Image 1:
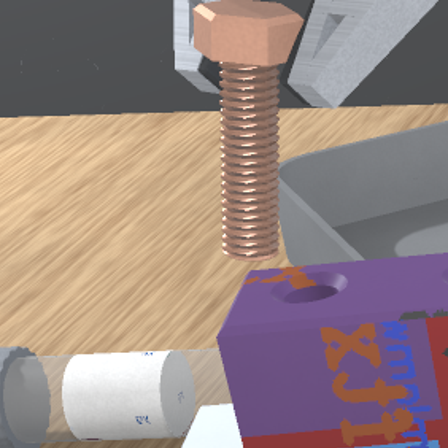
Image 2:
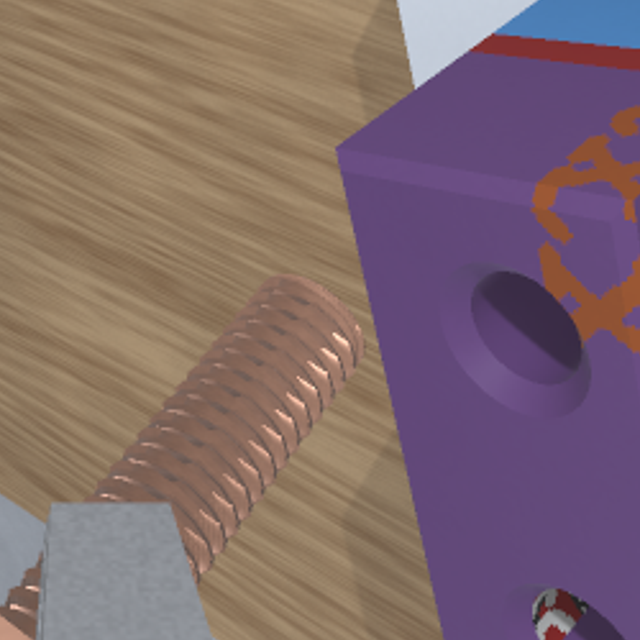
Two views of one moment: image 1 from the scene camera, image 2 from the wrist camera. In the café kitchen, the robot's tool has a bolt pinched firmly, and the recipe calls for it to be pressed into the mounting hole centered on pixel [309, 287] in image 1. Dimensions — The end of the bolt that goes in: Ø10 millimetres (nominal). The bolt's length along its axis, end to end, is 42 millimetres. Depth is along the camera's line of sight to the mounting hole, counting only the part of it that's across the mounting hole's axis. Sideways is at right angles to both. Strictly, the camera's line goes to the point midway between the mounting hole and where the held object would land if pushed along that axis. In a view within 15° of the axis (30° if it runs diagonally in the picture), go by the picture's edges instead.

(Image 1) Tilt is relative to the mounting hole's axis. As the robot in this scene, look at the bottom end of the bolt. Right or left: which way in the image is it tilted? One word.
left

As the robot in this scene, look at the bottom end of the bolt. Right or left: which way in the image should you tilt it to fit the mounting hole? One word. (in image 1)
right

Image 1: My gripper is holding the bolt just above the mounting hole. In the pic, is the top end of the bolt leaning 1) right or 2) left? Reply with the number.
1

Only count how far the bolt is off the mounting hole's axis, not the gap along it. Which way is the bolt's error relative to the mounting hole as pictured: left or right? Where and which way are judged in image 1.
Left

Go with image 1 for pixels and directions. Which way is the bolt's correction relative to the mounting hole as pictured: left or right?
Right

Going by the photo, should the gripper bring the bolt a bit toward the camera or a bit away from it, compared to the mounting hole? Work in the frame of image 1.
A bit away from the camera, 7.9 mm.

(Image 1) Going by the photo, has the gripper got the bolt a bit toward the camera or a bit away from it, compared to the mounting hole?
A bit toward the camera, 7.9 mm.

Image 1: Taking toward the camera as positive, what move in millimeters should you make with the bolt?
-7.9 mm
